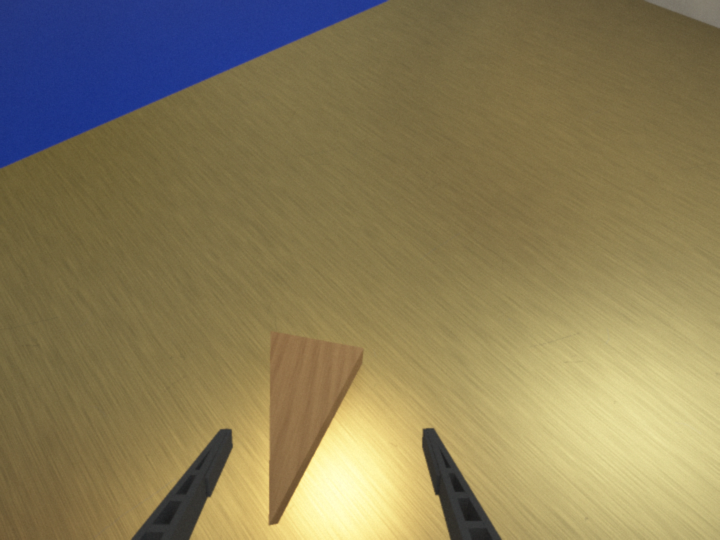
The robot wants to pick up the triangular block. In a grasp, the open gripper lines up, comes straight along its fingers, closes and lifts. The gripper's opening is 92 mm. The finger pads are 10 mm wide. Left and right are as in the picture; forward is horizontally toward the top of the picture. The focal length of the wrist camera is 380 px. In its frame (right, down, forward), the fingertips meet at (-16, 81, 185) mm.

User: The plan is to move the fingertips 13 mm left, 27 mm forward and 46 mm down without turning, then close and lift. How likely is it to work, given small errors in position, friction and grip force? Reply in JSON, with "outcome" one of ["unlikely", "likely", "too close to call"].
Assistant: {"outcome": "likely"}
